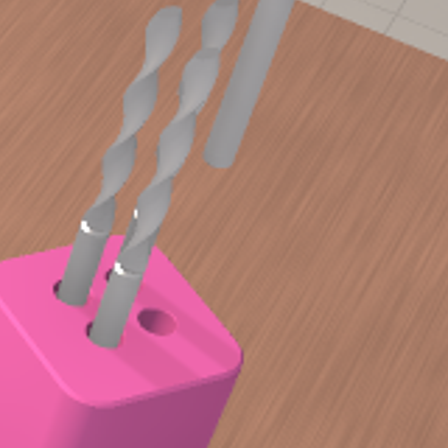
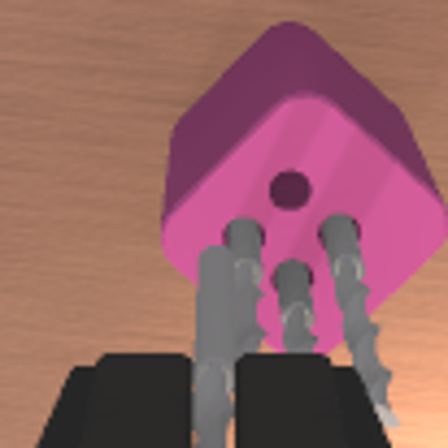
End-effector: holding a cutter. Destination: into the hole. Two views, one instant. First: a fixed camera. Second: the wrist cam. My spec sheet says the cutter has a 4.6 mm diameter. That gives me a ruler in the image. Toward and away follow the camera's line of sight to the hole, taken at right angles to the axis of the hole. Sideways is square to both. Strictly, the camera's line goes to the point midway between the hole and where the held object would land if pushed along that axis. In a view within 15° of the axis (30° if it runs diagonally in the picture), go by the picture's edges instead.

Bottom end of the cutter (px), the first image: (216, 160)
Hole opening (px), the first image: (157, 321)
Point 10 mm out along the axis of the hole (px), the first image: (176, 273)
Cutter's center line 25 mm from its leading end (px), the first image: (268, 22)
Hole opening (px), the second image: (290, 190)
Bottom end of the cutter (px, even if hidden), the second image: (216, 260)
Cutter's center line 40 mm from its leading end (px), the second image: (215, 422)
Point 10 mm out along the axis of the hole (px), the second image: (294, 215)
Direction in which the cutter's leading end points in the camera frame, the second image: [0.01, -0.30, 0.95]
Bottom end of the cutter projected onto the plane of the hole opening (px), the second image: (217, 194)
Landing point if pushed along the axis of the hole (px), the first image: (170, 280)
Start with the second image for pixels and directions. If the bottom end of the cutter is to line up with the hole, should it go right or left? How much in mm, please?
Right, 10 mm
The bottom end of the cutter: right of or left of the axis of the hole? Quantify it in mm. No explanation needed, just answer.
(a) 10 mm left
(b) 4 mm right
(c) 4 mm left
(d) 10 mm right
a
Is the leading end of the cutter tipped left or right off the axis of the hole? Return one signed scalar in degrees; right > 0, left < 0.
0
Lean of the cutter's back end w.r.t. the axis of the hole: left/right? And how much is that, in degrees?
0°
